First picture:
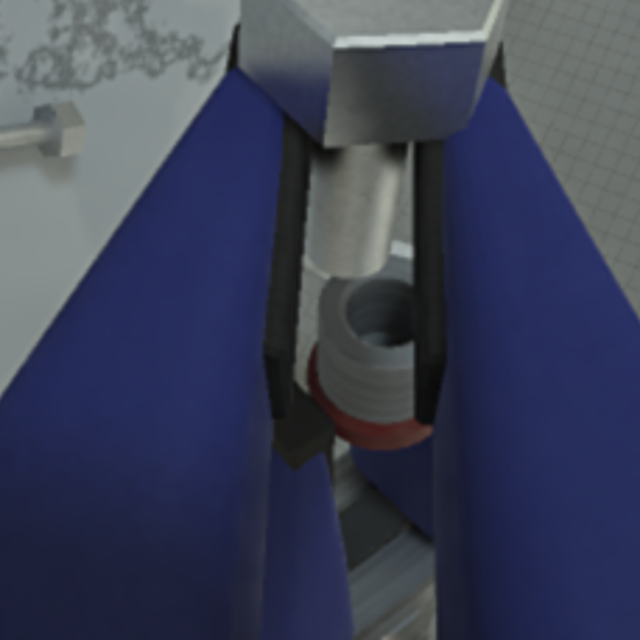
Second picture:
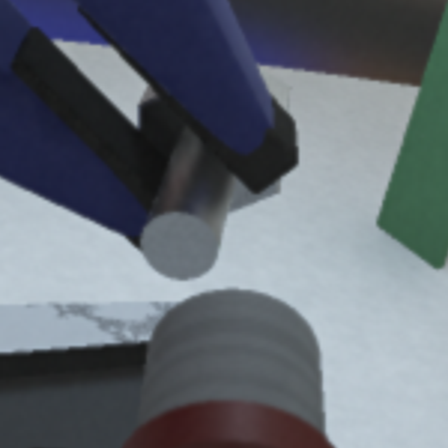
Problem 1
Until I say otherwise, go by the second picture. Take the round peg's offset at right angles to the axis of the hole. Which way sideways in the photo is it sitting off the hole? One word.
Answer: left
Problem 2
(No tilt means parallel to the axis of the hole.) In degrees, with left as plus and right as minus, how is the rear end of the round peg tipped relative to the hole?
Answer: -5°
